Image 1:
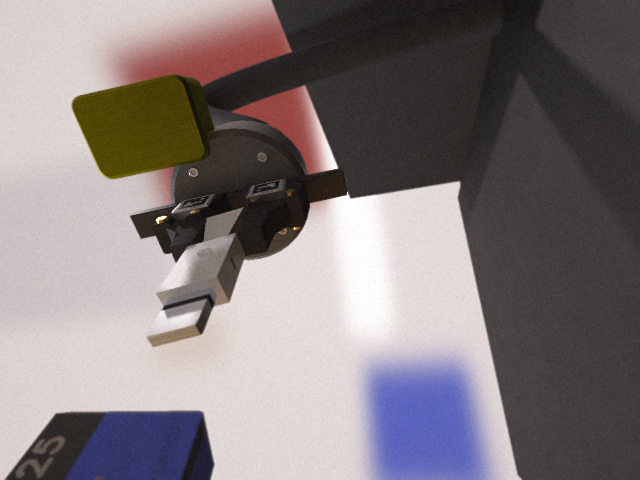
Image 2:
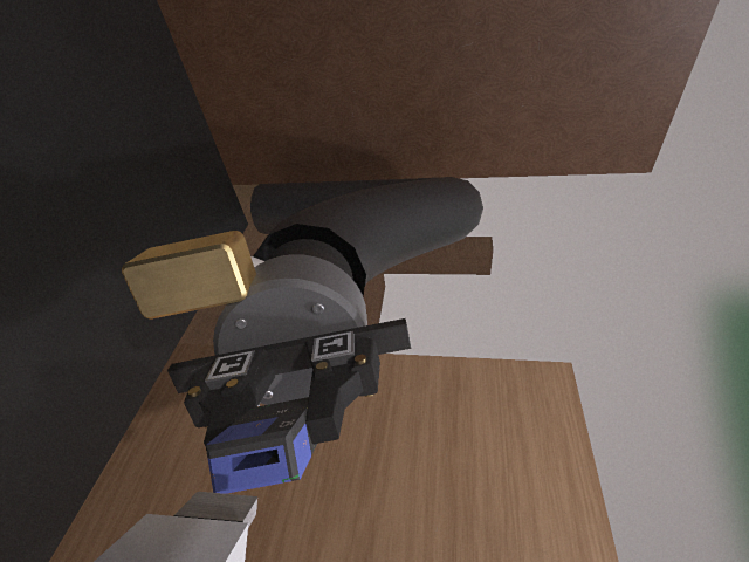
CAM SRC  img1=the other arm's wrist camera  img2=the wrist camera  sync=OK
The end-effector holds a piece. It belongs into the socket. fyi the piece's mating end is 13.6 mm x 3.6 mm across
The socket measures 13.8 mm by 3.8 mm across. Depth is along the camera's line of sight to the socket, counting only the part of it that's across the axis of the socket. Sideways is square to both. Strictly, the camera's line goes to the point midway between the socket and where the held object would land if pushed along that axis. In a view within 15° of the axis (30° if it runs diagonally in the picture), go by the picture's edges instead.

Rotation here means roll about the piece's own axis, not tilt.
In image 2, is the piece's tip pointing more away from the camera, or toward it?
away

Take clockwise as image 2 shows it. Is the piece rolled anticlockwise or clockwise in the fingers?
clockwise
